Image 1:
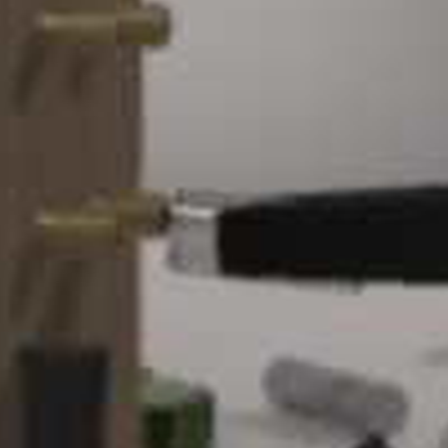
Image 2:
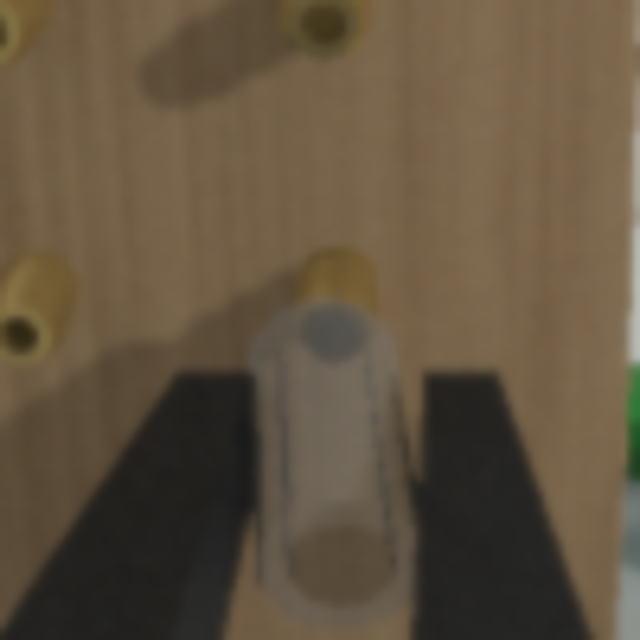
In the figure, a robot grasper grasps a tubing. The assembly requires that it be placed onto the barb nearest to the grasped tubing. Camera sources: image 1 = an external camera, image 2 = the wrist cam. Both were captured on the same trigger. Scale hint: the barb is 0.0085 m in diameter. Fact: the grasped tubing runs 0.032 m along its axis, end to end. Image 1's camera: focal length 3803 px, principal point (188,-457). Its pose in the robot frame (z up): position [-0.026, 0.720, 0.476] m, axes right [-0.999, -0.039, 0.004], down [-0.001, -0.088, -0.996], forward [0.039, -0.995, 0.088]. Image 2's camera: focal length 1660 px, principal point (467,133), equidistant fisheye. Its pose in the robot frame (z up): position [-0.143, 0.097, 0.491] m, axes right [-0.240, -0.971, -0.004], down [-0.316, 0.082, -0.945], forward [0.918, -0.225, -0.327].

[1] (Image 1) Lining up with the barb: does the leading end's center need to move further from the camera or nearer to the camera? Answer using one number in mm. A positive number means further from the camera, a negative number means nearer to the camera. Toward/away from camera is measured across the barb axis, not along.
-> 1.0

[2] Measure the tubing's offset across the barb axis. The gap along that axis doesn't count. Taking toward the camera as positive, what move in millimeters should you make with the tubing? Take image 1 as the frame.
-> -1.0 mm
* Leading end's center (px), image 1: (174,229)
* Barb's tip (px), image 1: (166,216)
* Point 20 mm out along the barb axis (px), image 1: (283,219)
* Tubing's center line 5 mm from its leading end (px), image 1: (204,232)
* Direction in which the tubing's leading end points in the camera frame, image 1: [-0.98, -0.09, 0.17]
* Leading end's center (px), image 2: (322,359)
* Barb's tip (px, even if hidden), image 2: (334,333)
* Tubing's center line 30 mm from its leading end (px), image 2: (340,551)
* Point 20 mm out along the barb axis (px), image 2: (327,432)
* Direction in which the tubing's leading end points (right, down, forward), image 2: [-0.12, -0.42, 0.90]
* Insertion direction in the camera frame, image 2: [-0.04, -0.33, 0.94]
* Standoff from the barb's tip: 1.7 mm
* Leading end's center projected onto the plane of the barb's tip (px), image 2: (323,351)
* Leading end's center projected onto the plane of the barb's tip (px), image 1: (164,228)

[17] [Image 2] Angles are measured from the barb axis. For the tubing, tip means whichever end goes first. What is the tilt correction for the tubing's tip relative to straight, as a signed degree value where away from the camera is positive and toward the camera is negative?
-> +5°
